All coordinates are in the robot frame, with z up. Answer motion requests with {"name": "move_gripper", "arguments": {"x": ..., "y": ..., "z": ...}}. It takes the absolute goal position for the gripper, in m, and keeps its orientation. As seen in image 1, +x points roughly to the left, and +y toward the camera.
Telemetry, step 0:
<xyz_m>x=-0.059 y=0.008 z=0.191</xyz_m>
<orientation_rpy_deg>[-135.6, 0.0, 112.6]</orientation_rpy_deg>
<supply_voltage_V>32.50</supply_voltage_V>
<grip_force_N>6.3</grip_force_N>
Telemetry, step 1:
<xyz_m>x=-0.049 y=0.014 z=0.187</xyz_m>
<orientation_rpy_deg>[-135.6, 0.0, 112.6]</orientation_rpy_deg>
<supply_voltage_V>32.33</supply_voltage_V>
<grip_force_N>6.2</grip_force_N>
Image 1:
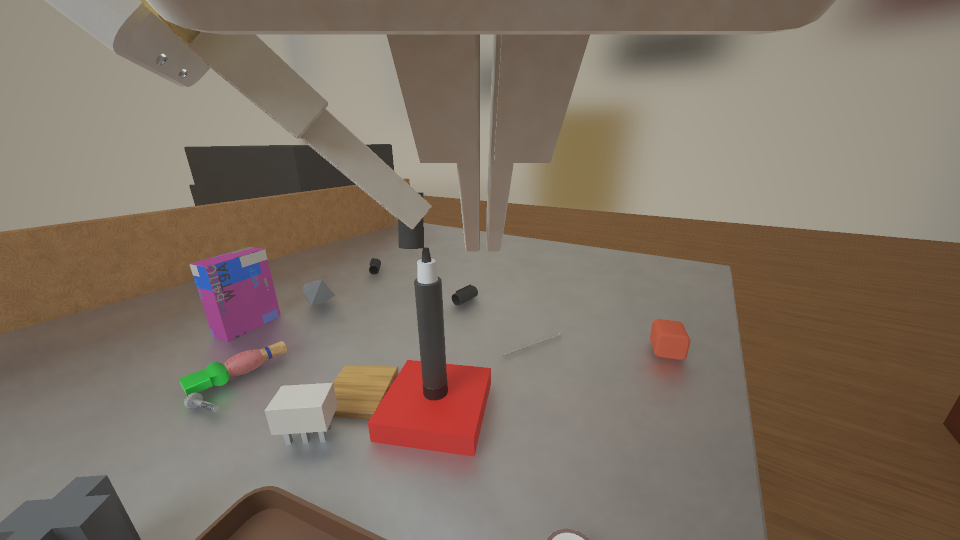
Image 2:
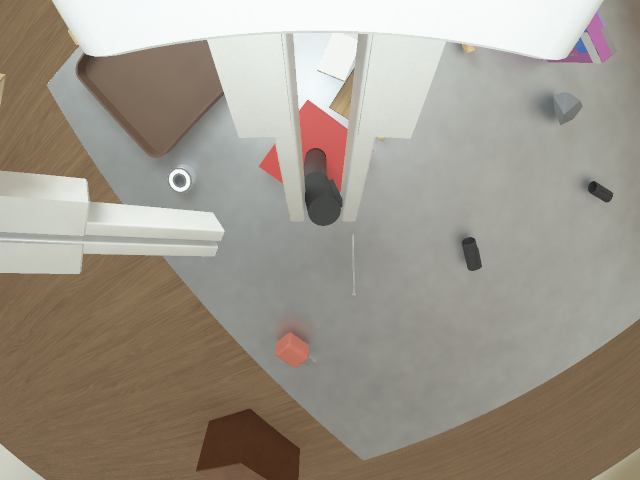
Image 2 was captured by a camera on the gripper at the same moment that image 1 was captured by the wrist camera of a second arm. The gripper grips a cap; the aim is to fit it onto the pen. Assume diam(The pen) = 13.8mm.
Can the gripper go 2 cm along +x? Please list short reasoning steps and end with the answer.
Now at x=-0.049 y=0.014 z=0.187
Move by x=0.020 y=0.000 z=0.000
x: -0.049 + 0.020 = -0.029
y: 0.014 + 0.000 = 0.014
z: 0.187 + 0.000 = 0.187
Answer: {"name": "move_gripper", "arguments": {"x": -0.029, "y": 0.014, "z": 0.187}}
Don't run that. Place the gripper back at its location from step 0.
{"name": "move_gripper", "arguments": {"x": -0.059, "y": 0.008, "z": 0.191}}
